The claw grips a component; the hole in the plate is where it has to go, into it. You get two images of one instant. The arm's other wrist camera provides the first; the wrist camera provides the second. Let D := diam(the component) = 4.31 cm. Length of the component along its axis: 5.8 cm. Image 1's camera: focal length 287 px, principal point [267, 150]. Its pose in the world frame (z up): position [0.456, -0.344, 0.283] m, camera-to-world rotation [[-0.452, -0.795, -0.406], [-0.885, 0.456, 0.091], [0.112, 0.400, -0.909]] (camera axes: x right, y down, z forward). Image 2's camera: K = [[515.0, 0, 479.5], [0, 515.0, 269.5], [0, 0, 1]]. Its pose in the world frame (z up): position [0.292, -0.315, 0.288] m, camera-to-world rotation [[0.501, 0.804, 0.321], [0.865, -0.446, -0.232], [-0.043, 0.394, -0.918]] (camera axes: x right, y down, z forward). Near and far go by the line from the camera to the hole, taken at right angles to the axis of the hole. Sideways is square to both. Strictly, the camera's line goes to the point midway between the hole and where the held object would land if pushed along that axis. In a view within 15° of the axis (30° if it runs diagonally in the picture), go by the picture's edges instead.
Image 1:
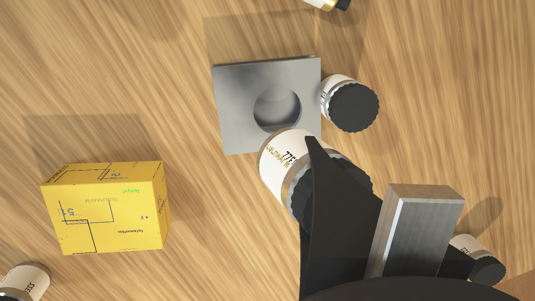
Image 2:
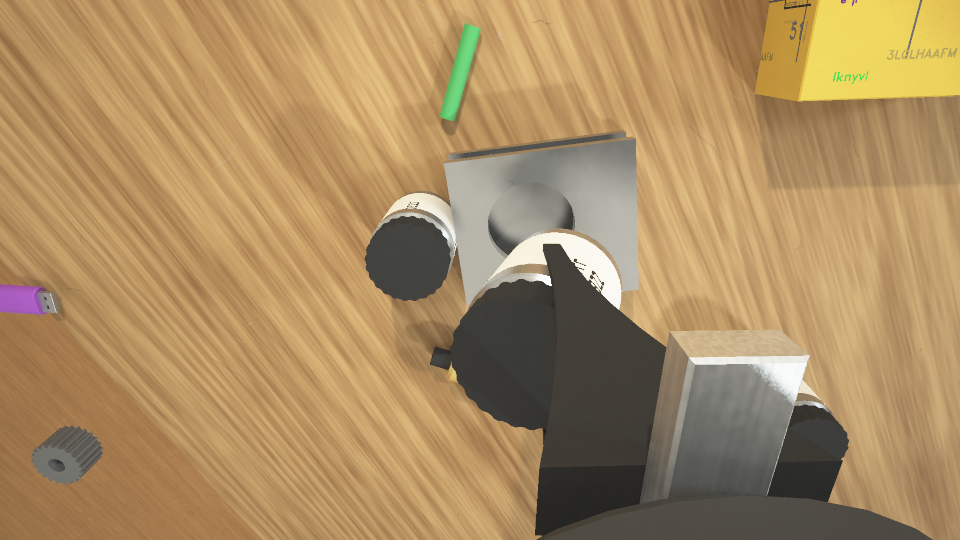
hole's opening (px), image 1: [277, 111]
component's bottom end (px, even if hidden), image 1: [286, 156]
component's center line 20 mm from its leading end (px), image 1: [301, 170]
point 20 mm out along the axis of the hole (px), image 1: [281, 117]
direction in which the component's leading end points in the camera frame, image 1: [-0.39, -0.39, 0.83]
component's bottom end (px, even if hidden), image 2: [562, 283]
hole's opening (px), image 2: [531, 225]
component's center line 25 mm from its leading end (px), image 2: [547, 313]
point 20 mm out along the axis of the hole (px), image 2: [533, 238]
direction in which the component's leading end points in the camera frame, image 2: [0.33, -0.36, 0.87]
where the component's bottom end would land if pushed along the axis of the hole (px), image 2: [544, 214]
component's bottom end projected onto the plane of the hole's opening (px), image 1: [270, 117]

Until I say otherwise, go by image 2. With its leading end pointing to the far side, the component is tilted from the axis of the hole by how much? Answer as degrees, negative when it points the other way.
5

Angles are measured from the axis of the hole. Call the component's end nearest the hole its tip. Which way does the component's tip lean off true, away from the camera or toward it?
Away

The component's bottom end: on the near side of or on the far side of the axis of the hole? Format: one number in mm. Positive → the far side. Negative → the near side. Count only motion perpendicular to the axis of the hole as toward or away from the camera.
-4.6

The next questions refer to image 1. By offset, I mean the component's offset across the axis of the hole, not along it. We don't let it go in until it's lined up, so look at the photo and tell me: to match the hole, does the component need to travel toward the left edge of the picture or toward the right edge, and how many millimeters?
Toward the right edge, 9.0 mm

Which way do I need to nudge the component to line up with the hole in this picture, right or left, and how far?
Right, 9.0 mm
